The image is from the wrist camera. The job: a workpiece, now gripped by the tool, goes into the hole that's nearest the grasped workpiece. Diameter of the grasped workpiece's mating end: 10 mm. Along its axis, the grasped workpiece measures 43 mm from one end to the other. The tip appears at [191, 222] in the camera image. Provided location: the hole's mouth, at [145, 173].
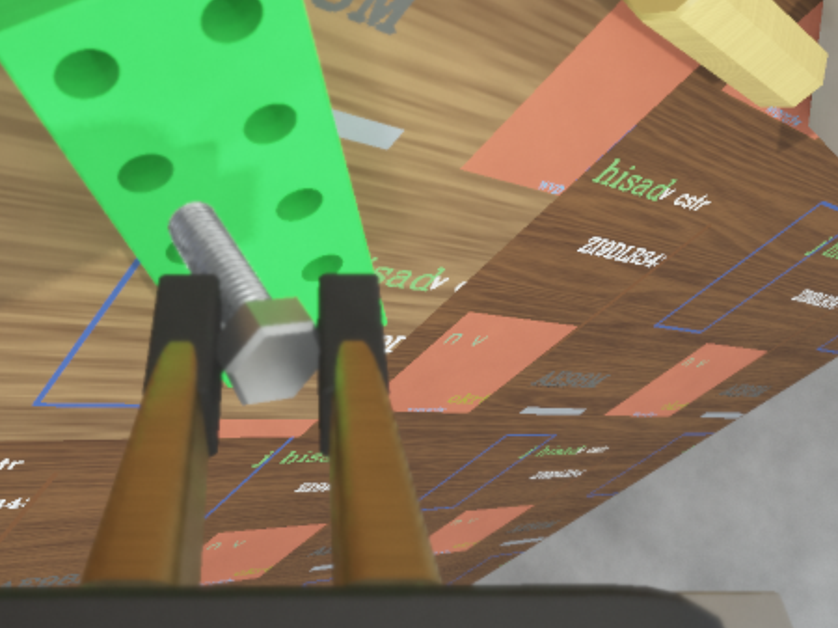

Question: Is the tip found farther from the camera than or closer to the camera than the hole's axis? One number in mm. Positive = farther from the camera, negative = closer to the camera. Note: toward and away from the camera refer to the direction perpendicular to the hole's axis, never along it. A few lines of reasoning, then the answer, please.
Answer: Tip at [191, 222], hole at [145, 173]
Gap along the axis ≈ 15.8 mm
Pushed straight in, it lands at [172, 163]
Its miss has a component of 2.5 px closer to the camera
Scale that way ≈ 3.28 px/mm
Offset = 2.5 / 3.28 = 0.8 mm
Final answer: -0.8
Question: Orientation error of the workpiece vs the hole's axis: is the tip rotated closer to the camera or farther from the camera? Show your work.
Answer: If it were straight, the workpiece would be seen about 53° from end-on
It's seen about 38° from end-on
Its rear end leans 53 - 38 = 15° closer to the camera, so its tip points farther from the camera
Final answer: farther
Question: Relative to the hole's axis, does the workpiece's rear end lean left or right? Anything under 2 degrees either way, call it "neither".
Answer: right
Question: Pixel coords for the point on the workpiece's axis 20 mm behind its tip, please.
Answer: [228, 282]
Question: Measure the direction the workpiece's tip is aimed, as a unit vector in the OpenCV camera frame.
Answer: [-0.41, -0.52, 0.75]
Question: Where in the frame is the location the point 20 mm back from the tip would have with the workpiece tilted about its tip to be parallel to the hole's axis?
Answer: [218, 307]
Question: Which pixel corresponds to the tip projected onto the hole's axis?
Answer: [163, 233]
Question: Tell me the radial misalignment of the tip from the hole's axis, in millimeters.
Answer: 5.8
